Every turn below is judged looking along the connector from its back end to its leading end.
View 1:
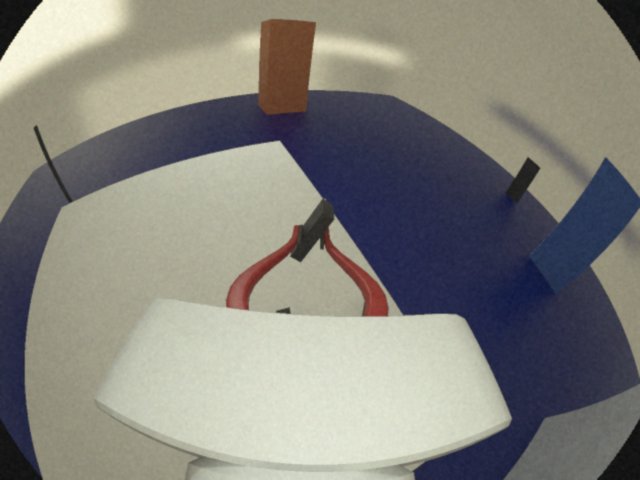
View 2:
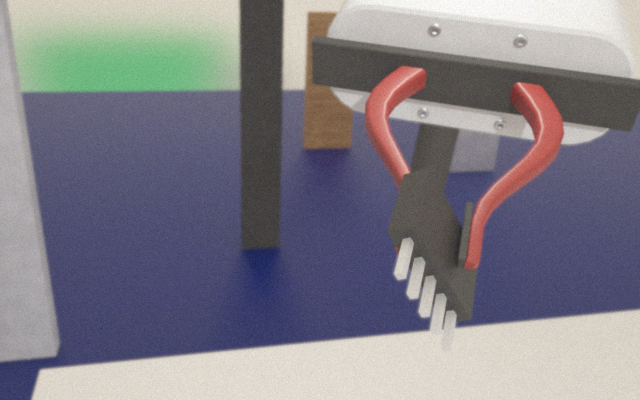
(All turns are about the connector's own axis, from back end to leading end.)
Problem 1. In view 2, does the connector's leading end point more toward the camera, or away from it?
Toward
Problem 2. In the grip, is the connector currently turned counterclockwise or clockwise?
Clockwise
